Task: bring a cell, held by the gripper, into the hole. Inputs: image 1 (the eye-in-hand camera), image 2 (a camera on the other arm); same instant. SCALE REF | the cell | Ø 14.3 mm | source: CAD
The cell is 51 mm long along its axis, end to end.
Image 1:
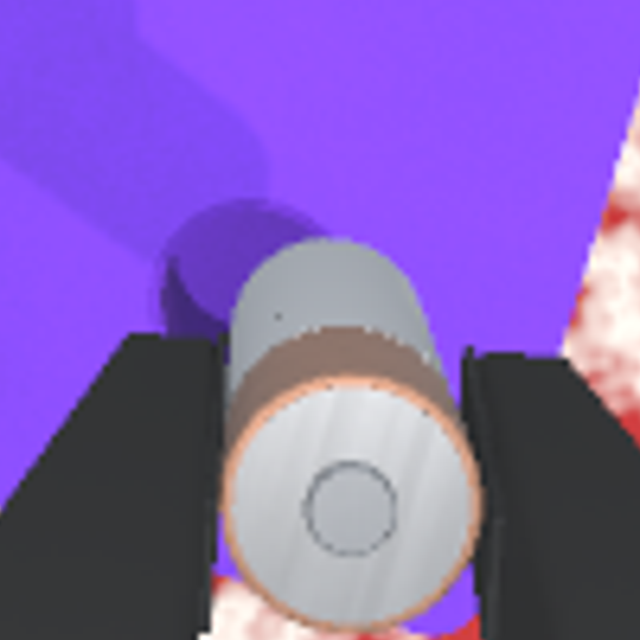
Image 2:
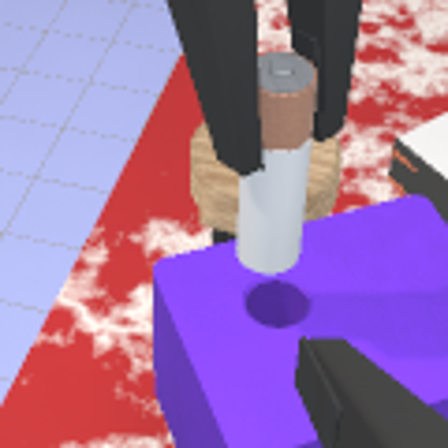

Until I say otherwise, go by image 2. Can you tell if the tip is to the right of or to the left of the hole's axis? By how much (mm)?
3 mm left
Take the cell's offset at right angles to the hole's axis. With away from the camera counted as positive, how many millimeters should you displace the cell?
5 mm
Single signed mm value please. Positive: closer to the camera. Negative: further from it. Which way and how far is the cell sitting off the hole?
5
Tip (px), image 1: (328, 333)
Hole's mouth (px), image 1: (251, 301)
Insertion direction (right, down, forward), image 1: [0.00, -0.03, 1.00]
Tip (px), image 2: (267, 251)
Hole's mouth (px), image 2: (277, 300)
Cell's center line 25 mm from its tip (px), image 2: (274, 168)
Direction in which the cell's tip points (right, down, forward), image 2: [0.08, 0.76, 0.65]
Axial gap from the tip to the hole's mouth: 22 mm
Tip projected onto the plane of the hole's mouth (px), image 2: (262, 315)
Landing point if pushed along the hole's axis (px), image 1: (321, 284)
